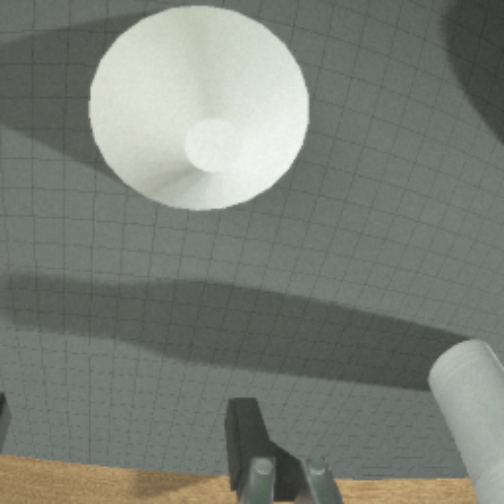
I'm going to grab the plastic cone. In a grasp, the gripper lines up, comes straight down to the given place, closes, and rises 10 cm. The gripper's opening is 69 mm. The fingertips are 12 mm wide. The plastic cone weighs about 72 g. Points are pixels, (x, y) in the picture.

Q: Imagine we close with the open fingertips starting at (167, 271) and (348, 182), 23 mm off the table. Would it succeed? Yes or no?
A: No
